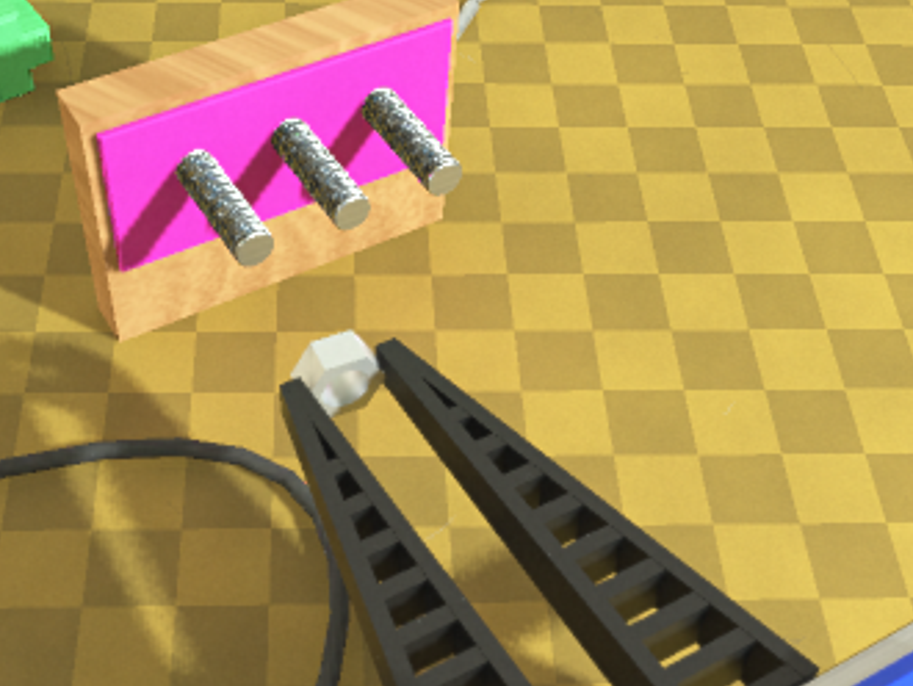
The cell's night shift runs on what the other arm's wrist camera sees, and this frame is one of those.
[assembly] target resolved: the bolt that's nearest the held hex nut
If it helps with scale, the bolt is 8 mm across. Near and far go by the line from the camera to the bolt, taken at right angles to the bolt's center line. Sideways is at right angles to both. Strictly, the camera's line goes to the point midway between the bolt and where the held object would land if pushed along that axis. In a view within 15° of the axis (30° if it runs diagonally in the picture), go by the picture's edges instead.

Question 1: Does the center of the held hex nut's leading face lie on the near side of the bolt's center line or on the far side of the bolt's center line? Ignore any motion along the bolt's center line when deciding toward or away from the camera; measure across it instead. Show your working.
Leading end at [330, 360], bolt at [255, 250]
Gap along the axis ≈ 27.7 mm
Pushed straight on, it lands at [256, 259]
Its miss has a component of 7.9 px to the far side
Scale that way ≈ 3.71 px/mm
Offset = 7.9 / 3.71 = 2.1 mm
Answer: far side

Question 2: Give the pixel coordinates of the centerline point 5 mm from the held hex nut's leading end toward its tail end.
[341, 381]

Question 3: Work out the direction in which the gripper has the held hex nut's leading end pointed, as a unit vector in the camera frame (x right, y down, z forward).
[-0.41, -0.72, 0.56]
